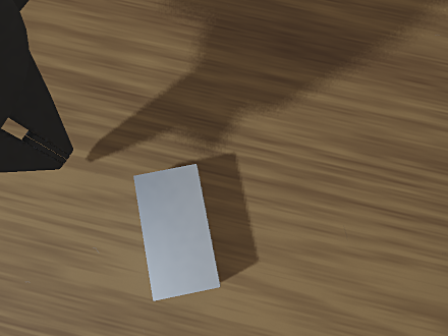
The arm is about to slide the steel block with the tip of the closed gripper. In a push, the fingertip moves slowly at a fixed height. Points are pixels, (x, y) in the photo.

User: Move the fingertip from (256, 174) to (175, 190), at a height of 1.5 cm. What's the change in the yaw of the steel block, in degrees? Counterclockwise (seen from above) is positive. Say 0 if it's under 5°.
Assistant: 27
